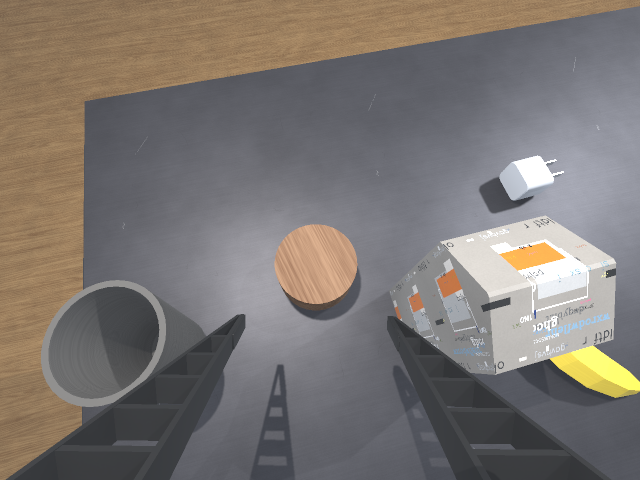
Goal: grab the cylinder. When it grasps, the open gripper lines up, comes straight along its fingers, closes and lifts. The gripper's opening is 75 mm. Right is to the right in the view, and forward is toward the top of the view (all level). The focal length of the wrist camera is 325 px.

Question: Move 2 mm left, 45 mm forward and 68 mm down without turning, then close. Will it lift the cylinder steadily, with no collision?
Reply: Yes

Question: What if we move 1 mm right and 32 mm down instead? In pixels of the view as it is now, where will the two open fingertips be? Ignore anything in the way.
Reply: (257, 326) and (378, 328)

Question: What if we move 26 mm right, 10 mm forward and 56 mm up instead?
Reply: (287, 276) and (483, 278)

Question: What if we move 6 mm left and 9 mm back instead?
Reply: (233, 337) and (377, 339)

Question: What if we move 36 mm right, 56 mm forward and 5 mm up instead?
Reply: (314, 220) and (443, 222)
